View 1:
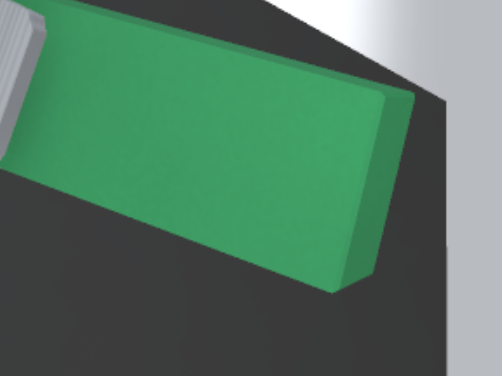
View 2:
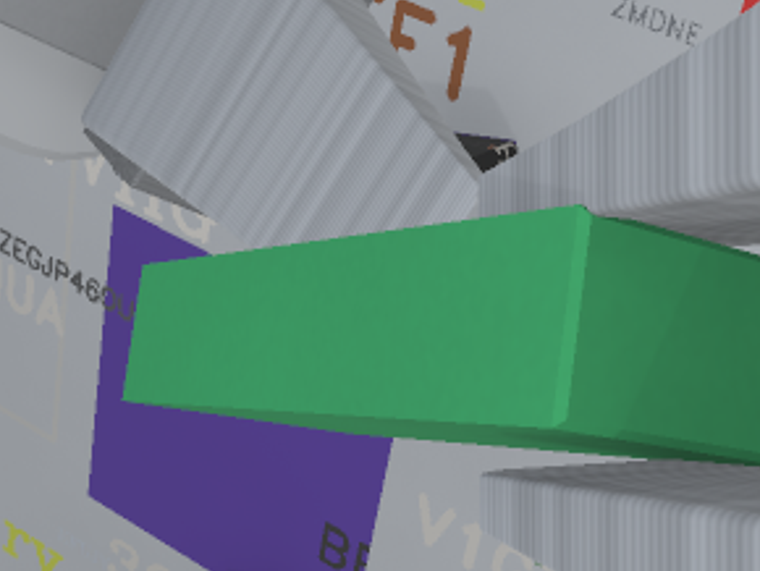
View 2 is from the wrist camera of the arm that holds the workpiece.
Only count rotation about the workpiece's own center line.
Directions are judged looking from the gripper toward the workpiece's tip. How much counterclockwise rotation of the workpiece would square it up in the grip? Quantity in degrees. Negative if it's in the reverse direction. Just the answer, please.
+9
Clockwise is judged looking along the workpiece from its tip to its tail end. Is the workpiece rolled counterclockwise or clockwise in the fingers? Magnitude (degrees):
counterclockwise, 9°
